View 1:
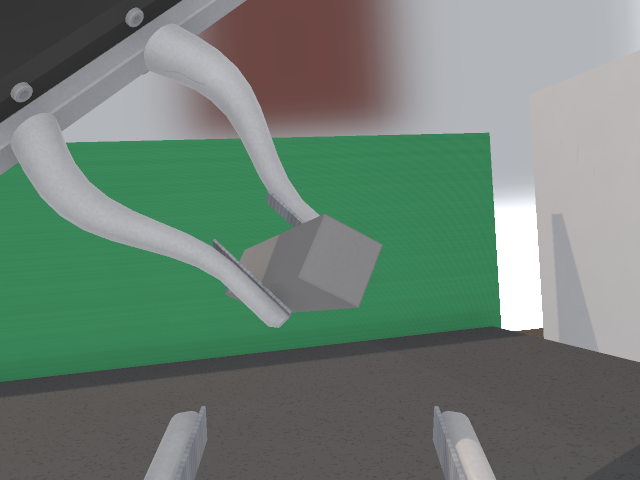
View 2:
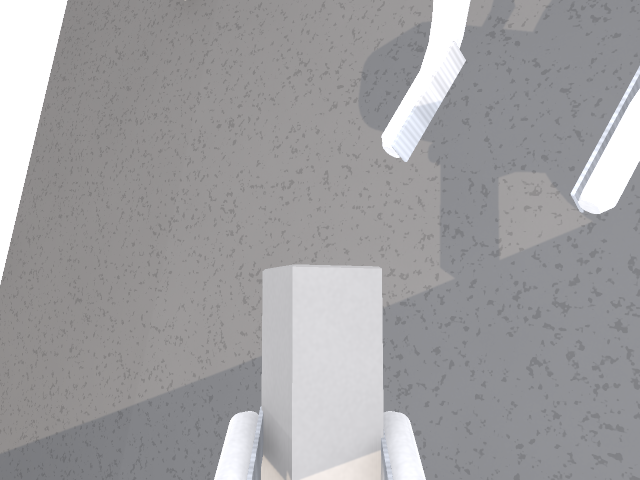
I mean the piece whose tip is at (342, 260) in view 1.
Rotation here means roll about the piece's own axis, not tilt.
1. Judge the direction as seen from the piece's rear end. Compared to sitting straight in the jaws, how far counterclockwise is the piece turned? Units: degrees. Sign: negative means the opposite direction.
-23
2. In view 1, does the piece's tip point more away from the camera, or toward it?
toward
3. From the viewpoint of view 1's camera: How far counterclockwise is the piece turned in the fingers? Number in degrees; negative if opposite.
23
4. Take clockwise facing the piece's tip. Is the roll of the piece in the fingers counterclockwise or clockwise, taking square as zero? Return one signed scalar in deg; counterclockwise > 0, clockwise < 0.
23
